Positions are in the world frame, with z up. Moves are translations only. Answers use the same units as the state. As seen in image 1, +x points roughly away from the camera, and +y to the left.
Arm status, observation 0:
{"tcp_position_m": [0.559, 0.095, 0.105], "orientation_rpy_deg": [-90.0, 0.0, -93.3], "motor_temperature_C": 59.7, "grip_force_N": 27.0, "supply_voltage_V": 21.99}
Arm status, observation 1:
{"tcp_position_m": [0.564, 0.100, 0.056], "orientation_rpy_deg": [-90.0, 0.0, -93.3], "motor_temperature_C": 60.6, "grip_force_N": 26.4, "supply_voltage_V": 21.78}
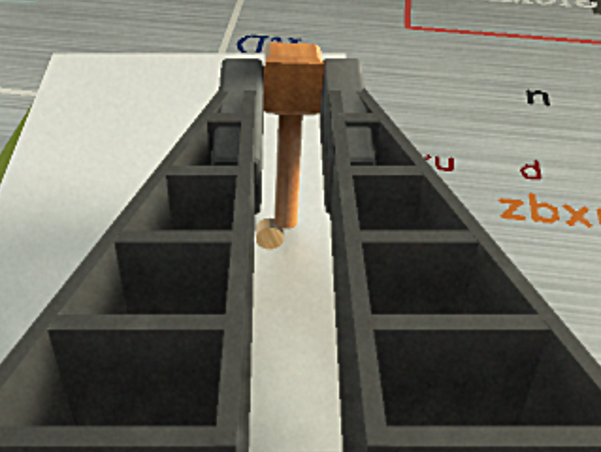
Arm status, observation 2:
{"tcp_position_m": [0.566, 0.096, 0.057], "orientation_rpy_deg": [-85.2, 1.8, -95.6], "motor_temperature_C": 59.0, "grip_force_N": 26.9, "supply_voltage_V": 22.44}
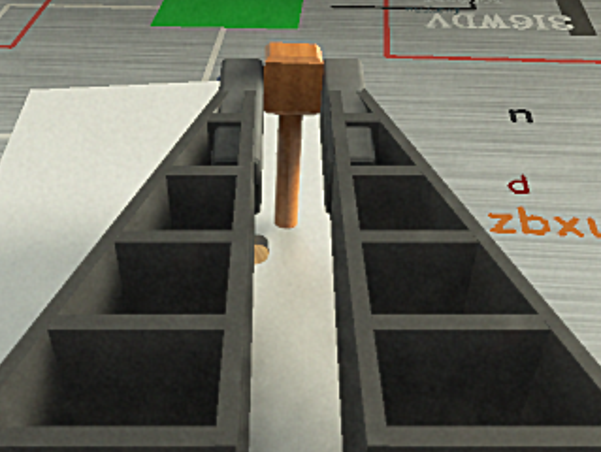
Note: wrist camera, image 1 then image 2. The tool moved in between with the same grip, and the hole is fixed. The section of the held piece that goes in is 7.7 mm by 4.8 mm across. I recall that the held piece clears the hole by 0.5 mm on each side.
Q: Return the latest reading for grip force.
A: 26.9 N
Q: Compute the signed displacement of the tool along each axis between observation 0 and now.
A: [0.007, 0.001, -0.048]
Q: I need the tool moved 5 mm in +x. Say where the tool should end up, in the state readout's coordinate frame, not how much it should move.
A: [0.571, 0.096, 0.057]
